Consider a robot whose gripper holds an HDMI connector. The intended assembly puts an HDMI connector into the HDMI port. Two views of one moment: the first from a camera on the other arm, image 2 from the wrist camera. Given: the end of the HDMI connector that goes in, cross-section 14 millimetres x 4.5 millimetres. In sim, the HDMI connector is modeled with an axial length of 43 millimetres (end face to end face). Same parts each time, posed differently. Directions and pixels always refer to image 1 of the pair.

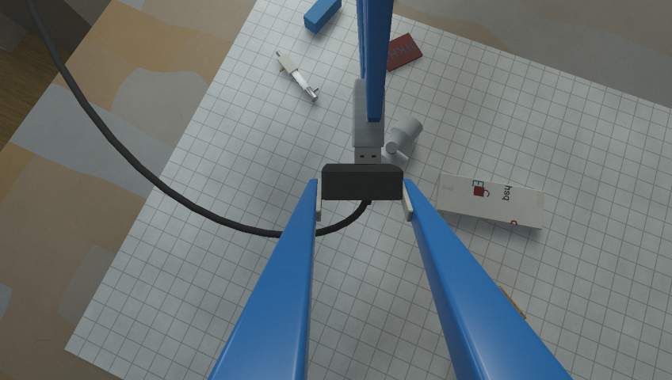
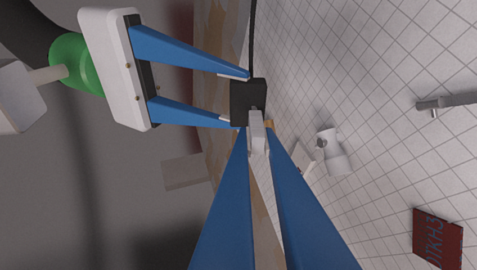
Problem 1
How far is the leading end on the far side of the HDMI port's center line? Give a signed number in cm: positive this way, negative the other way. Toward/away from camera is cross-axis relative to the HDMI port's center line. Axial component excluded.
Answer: 0.0
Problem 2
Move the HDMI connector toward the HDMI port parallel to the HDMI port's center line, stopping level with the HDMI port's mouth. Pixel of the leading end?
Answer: (367, 164)
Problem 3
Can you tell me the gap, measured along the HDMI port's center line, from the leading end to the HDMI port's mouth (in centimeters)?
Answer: 0.0 cm

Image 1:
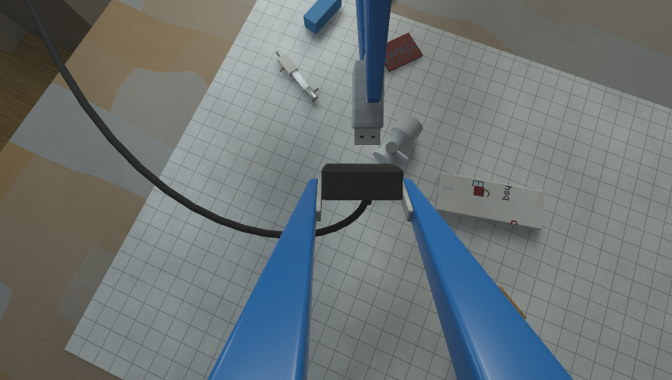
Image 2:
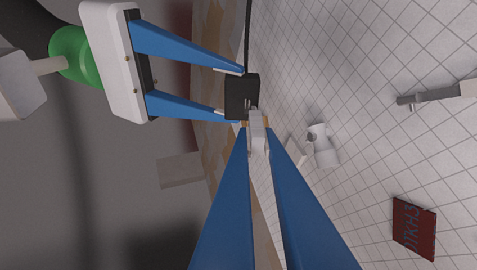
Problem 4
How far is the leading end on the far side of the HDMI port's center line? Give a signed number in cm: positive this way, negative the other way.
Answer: +0.5
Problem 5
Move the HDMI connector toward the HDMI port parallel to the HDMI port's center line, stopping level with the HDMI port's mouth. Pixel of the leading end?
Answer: (366, 163)
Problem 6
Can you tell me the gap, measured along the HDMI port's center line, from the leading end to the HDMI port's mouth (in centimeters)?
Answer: 1.0 cm

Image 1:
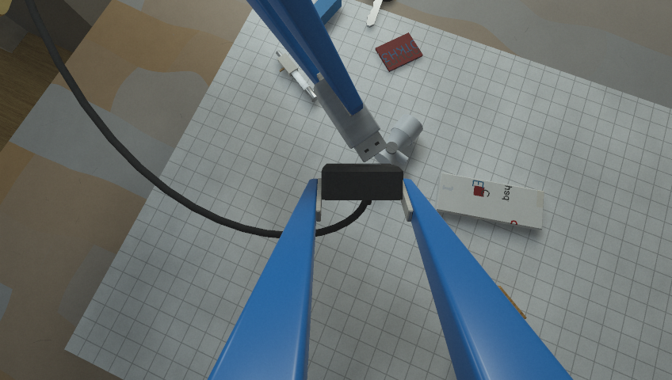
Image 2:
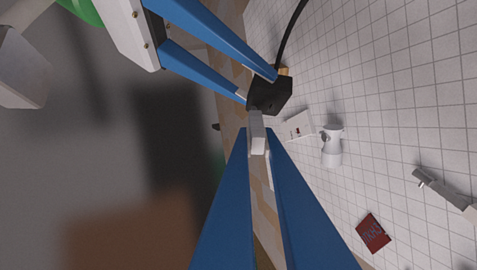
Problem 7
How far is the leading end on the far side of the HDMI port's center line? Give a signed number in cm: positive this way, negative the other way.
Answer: -1.4
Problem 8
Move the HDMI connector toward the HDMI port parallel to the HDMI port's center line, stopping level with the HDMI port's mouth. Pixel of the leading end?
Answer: (375, 166)
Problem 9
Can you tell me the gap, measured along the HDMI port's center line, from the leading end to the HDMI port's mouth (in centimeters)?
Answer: 0.6 cm

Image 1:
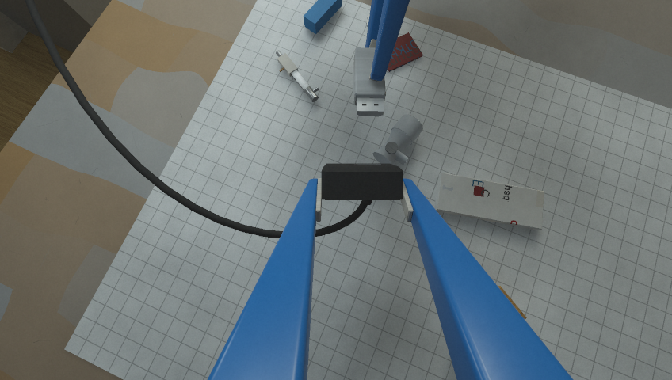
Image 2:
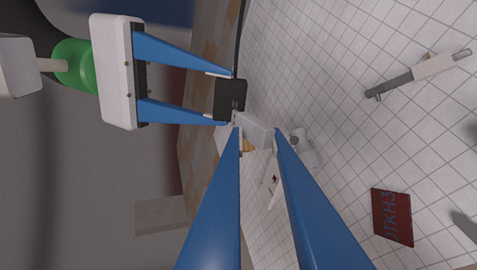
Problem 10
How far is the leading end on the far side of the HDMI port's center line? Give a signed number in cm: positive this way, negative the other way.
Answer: -0.1
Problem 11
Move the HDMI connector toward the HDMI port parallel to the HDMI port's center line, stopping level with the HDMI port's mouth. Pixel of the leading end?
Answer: (369, 164)
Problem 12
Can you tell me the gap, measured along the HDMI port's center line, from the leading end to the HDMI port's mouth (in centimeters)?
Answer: 2.6 cm

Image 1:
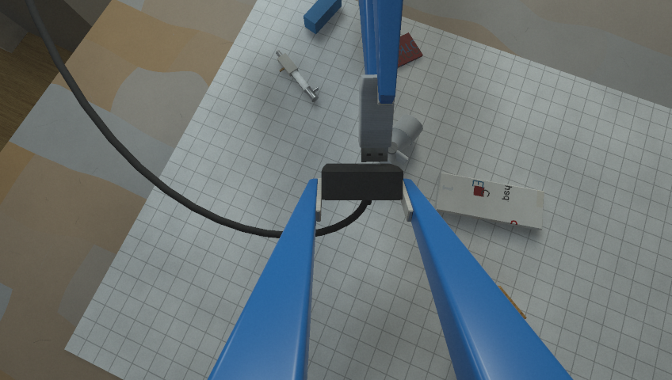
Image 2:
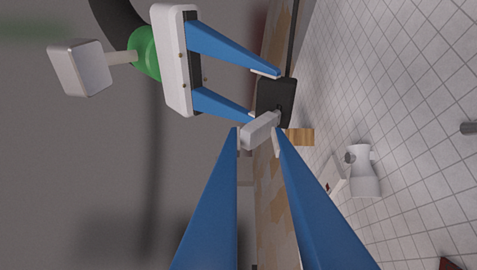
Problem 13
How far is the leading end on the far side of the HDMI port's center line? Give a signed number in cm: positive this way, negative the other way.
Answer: +0.1
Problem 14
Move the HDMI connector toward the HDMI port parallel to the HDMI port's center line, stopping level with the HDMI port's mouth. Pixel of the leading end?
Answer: (373, 164)
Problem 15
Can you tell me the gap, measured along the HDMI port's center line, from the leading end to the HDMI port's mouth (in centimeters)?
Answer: 0.2 cm

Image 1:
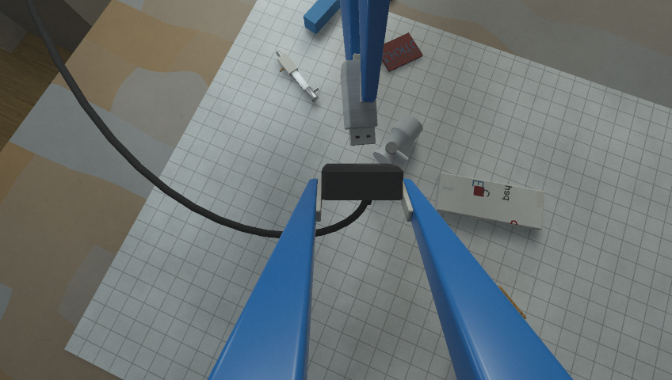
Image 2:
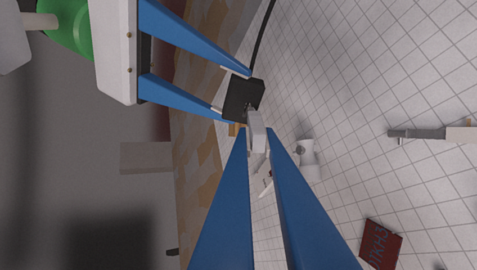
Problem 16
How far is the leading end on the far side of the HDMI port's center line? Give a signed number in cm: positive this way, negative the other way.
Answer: +0.3
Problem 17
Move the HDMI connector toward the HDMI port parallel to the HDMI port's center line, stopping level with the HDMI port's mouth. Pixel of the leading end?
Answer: (361, 163)
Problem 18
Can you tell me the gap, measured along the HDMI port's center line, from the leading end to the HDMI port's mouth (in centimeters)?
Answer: 1.0 cm
